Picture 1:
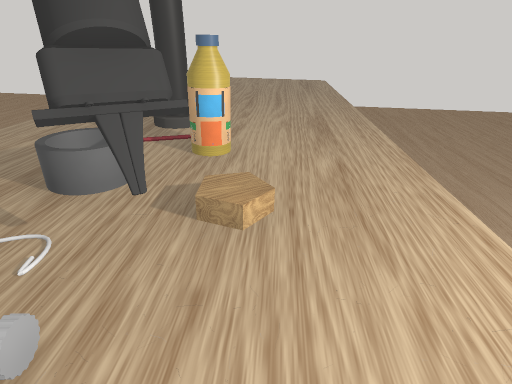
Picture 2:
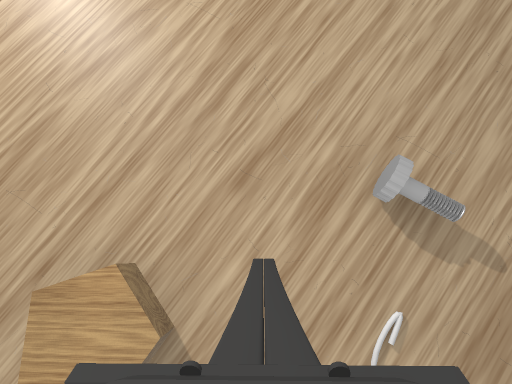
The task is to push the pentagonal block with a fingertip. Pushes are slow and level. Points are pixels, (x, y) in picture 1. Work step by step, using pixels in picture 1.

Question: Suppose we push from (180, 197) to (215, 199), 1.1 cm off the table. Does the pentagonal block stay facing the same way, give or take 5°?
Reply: Center of mass: (233, 197)
Looking along the push, its line passes 0.1 cm right of the center of mass.
That leaves almost no lever to turn it.
Answer: Yes
